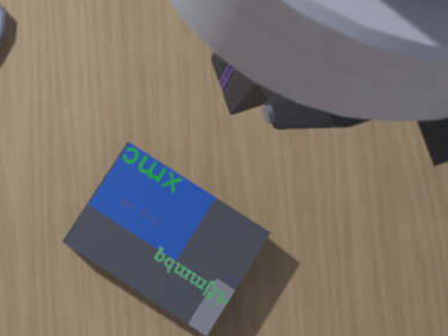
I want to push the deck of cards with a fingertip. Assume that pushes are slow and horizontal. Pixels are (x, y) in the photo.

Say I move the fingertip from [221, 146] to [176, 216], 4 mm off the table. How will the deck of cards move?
It slides along with almost no turn.

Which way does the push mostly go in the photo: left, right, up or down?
down
